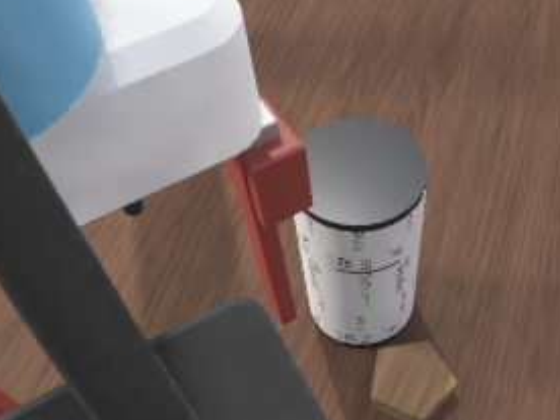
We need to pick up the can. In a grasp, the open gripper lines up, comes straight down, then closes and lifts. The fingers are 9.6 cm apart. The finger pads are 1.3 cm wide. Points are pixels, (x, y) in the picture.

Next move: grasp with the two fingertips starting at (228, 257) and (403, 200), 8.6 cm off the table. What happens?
A finger hits the can on the way in.
